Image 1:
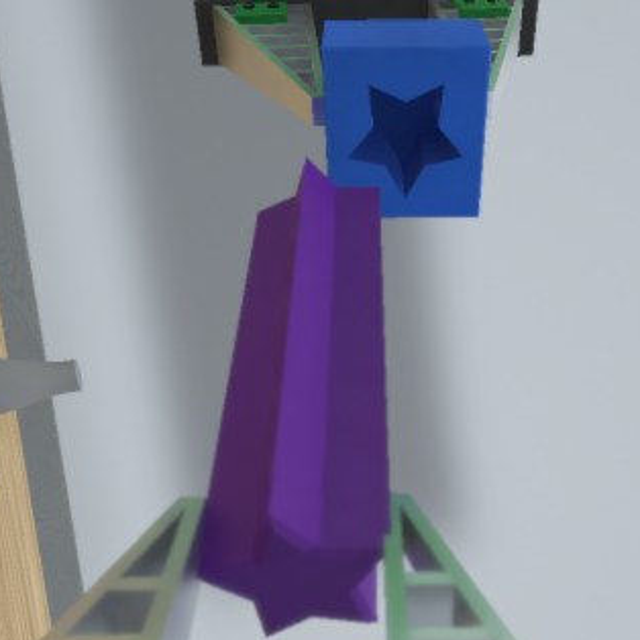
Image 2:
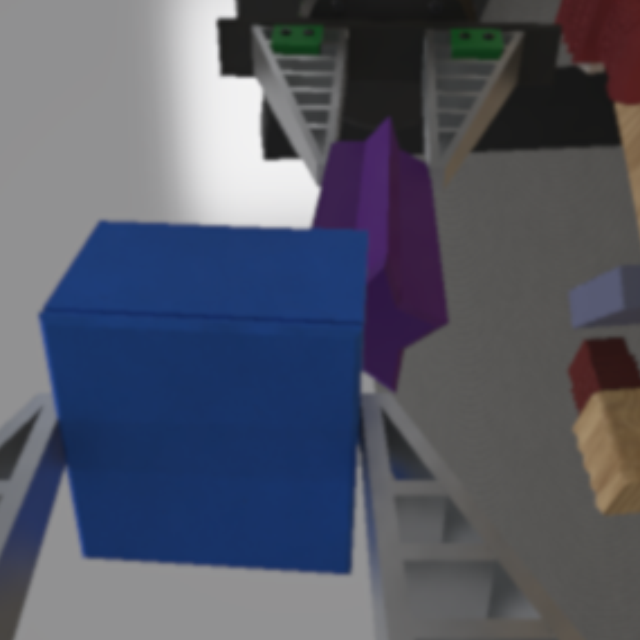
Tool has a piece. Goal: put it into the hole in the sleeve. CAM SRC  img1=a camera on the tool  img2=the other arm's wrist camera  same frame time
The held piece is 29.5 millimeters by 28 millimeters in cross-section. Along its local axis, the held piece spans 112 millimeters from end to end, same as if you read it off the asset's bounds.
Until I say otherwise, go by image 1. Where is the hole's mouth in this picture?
(405, 138)
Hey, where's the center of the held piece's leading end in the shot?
(323, 215)
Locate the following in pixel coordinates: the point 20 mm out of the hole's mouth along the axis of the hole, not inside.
(409, 166)
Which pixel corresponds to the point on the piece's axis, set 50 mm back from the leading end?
(315, 338)
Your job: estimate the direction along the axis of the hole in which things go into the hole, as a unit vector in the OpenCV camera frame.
[-0.02, -0.65, 0.76]
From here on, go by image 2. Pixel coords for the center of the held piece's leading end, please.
(366, 330)
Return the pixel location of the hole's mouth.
(238, 344)
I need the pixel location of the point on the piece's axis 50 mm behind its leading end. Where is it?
(372, 239)
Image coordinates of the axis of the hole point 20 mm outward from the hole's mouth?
(253, 286)
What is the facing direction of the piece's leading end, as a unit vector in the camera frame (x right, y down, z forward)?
[-0.09, 0.48, -0.87]
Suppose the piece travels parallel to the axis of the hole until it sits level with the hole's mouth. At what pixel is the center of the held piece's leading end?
(362, 402)
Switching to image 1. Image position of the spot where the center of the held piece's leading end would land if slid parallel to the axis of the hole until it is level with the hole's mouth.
(326, 179)
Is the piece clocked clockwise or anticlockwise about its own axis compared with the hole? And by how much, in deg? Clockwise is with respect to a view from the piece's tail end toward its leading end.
Clockwise, 25°
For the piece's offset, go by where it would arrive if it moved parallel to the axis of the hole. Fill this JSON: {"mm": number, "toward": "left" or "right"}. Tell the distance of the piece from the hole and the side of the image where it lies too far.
{"mm": 20.6, "toward": "left"}
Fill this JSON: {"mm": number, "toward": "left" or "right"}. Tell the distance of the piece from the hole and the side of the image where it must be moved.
{"mm": 20.6, "toward": "right"}
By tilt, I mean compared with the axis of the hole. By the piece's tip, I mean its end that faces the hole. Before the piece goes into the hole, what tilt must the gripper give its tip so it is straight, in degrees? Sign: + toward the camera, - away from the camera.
-5°
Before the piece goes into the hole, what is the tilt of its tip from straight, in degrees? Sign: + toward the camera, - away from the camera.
+5°
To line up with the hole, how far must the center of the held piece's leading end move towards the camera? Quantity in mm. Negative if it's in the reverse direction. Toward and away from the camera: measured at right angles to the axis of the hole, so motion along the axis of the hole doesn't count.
10.3
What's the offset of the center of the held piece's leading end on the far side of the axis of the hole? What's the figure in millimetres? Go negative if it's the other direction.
10.3
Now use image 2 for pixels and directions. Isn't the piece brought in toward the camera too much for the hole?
No
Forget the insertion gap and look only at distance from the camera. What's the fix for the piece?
Move it toward the camera.
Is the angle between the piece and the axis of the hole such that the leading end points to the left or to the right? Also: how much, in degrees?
Left, 1°
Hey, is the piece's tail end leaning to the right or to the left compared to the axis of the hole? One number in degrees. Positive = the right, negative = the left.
1
